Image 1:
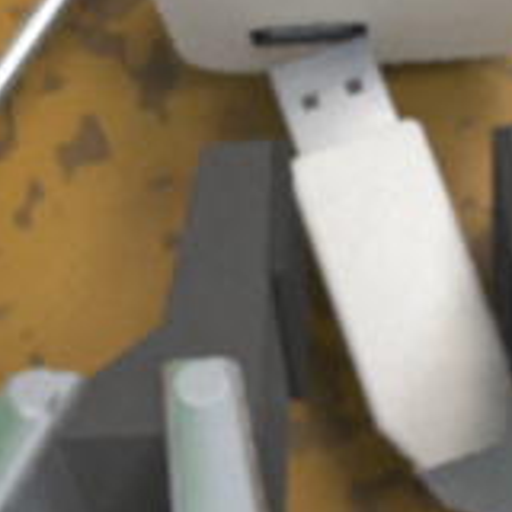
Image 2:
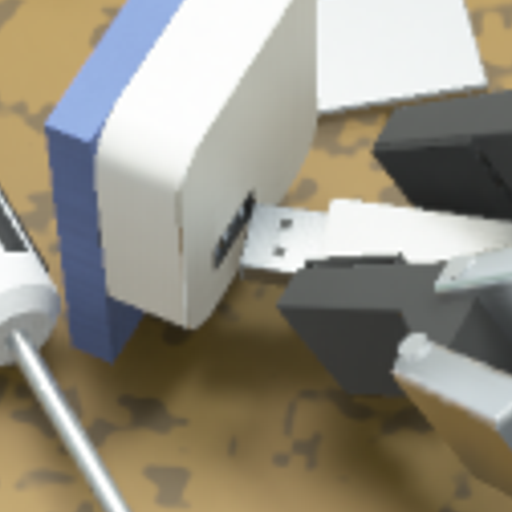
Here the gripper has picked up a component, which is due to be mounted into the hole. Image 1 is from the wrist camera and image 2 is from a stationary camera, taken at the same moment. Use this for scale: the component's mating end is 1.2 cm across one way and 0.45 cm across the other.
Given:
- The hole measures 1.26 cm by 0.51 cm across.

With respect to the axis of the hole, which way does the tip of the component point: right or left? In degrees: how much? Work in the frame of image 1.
left, 16°
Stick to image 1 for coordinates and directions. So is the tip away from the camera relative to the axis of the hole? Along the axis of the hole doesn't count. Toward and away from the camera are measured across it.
yes
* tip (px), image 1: [317, 57]
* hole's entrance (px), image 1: [309, 34]
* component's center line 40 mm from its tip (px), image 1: [436, 379]
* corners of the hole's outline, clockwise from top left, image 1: [252, 30], [362, 23], [364, 38], [257, 46]
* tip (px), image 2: [247, 241]
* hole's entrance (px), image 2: [234, 229]
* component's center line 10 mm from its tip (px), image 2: [310, 250]
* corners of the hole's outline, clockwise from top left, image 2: [252, 190], [253, 209], [216, 269], [214, 249]
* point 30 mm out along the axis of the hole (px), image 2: [409, 300]
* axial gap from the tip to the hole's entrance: 1.8 mm
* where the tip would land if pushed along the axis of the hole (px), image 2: [237, 237]
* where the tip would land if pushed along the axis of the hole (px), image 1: [316, 43]
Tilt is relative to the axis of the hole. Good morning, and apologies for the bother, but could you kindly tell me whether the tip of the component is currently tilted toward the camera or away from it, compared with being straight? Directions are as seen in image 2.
Toward
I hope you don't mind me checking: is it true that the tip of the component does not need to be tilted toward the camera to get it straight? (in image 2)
Yes
